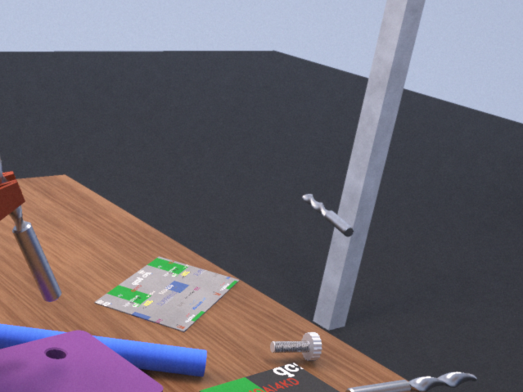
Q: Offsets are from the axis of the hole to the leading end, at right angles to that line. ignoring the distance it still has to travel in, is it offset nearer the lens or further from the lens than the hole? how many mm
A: nearer the lens, 1 mm
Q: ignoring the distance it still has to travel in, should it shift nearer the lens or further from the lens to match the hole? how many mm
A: further from the lens, 1 mm
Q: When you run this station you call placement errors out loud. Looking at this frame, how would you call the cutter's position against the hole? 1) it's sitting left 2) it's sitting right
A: 1
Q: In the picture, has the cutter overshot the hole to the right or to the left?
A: It has overshot to the left.
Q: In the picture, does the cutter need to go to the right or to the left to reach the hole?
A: It needs to go to the right.
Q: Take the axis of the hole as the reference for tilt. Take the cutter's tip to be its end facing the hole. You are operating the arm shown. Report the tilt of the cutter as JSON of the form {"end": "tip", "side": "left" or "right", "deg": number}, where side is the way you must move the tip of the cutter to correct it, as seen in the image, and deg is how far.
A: {"end": "tip", "side": "left", "deg": 25.3}
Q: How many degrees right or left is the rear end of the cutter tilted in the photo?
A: 25.3° left.
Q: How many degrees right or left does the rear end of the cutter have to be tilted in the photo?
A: 25.3° right.
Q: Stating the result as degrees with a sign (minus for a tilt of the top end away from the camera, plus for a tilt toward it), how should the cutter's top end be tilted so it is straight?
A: -8.1°
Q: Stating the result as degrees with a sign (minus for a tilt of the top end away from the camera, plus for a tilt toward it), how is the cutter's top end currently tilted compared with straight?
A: +8.1°
